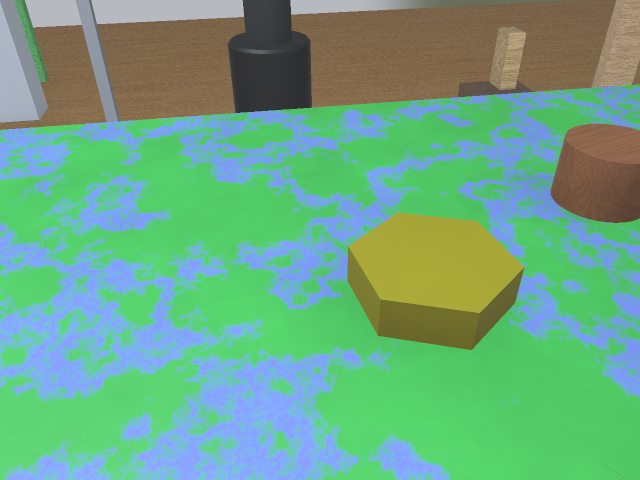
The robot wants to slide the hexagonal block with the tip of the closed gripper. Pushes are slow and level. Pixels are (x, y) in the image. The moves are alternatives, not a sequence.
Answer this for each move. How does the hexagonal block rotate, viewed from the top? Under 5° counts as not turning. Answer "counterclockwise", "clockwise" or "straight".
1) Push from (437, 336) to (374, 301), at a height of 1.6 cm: clockwise
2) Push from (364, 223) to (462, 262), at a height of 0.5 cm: clockwise
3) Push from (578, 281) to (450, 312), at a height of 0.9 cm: clockwise
